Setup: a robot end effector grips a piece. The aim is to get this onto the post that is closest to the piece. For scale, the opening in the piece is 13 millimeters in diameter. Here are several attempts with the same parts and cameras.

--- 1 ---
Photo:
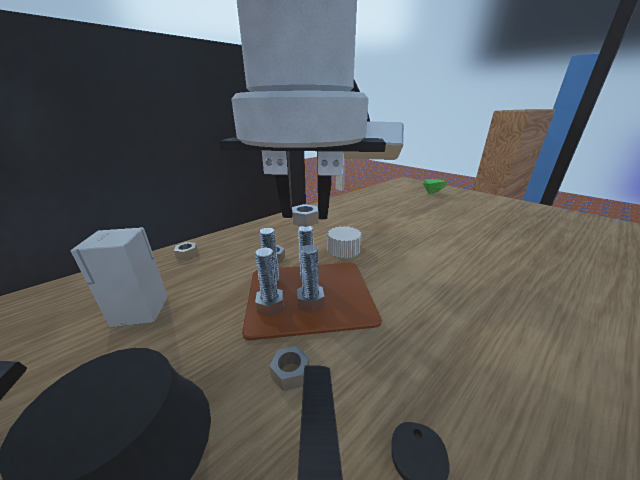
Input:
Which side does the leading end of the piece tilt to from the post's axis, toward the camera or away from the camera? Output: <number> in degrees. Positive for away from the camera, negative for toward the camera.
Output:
0
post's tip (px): (305, 228)
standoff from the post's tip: 6.0 mm

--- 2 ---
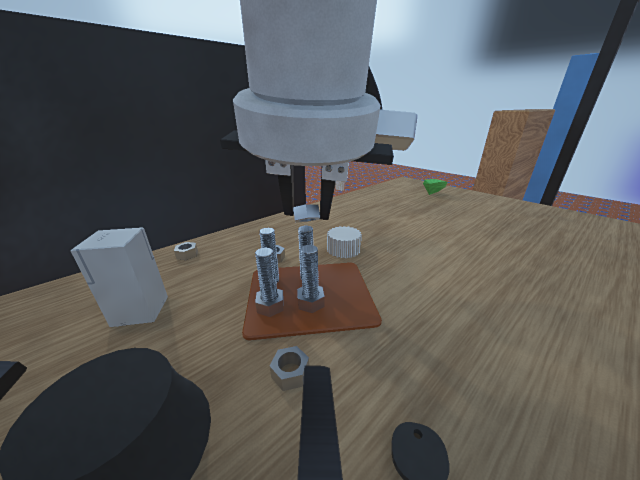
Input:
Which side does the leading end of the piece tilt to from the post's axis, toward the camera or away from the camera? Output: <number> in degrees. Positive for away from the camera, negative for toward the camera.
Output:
-31
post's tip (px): (305, 228)
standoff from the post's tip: 7.1 mm

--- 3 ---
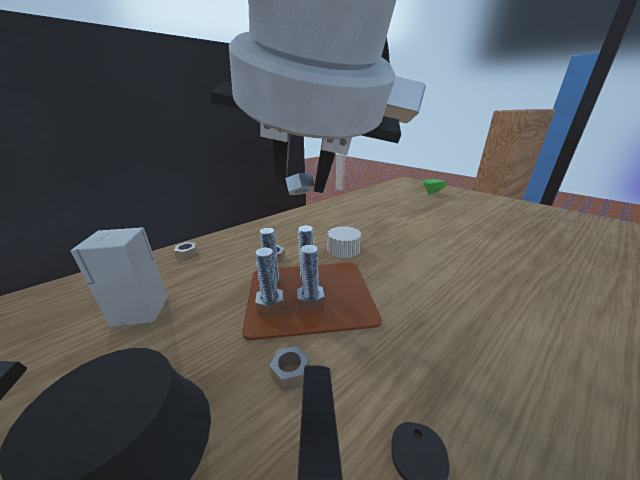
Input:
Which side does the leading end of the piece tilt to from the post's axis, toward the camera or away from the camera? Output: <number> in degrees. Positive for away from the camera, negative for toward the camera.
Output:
-29
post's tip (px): (305, 228)
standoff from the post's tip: 30.2 mm

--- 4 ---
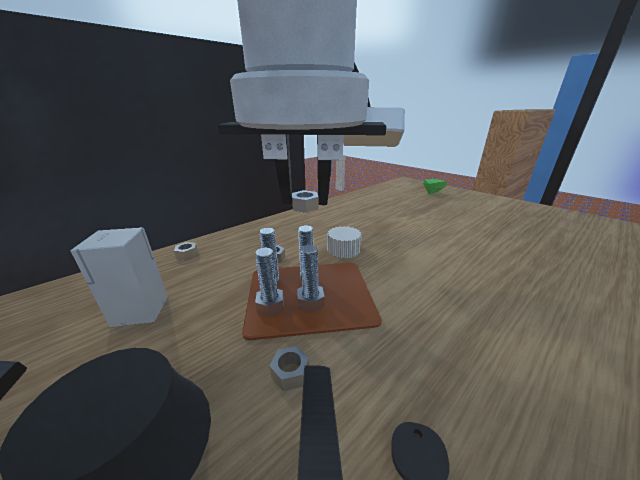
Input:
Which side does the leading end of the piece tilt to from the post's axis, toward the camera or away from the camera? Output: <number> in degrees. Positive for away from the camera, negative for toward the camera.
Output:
1
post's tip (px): (305, 228)
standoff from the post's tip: 15.8 mm
